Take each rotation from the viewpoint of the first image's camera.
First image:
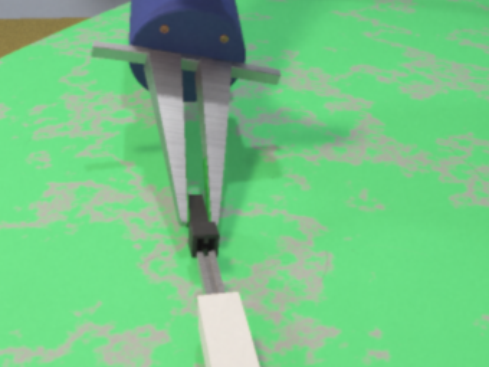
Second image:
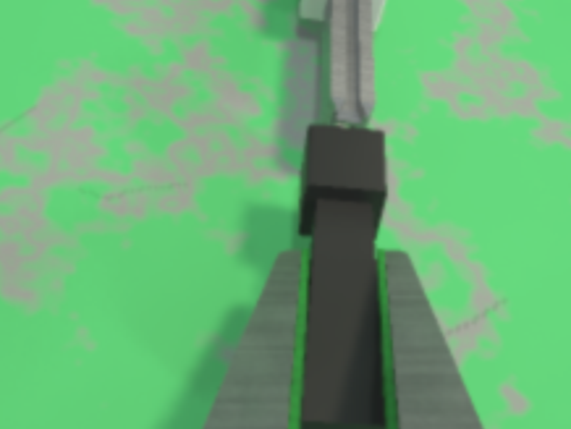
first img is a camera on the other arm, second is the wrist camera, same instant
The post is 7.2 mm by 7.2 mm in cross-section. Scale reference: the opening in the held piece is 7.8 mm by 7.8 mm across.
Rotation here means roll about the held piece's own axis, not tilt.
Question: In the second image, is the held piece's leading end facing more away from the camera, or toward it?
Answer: Away

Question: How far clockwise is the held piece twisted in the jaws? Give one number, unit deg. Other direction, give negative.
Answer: -8
